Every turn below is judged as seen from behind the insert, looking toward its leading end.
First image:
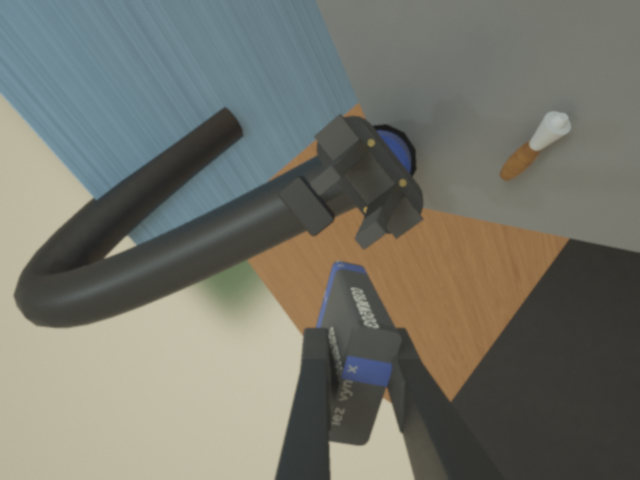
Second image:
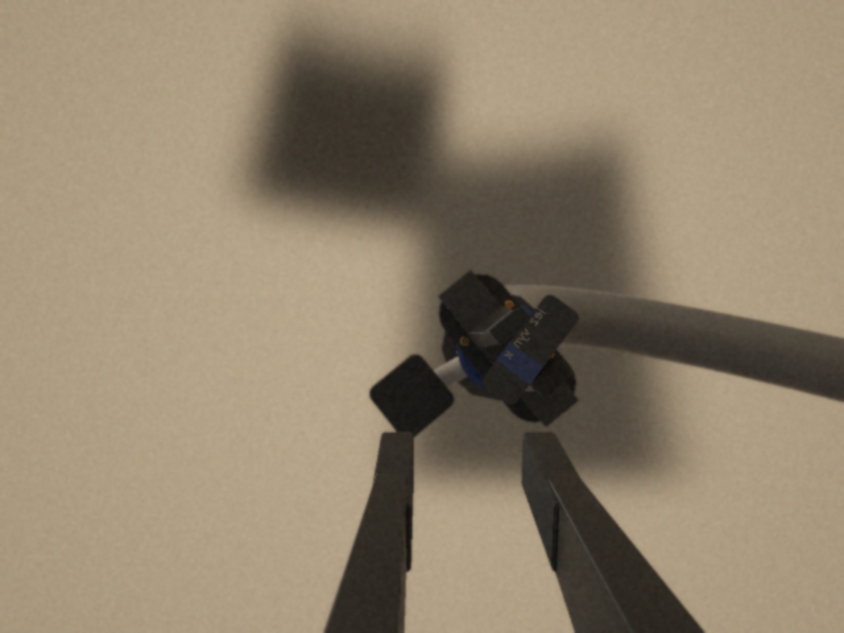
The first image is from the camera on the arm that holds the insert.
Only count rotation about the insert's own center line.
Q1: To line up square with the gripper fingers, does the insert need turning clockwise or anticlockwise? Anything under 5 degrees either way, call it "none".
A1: Anticlockwise
